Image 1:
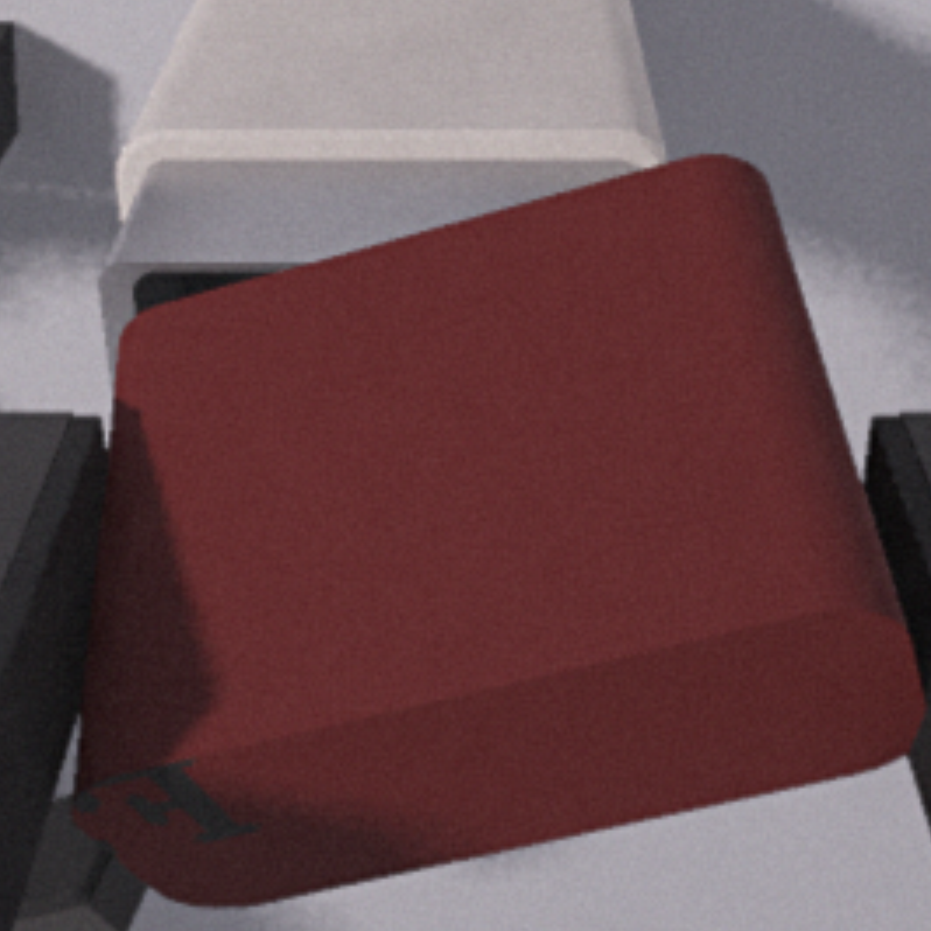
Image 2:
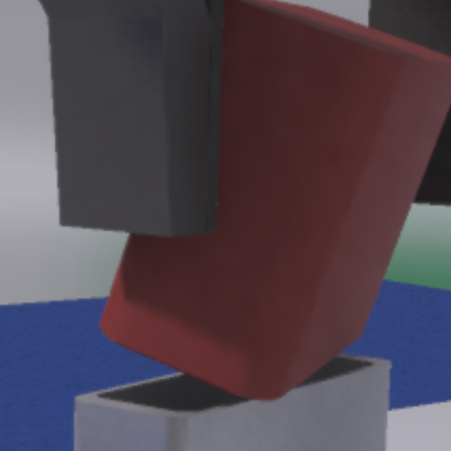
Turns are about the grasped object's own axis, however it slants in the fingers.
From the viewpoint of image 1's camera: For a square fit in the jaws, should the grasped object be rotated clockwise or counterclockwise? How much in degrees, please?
clockwise, 17°
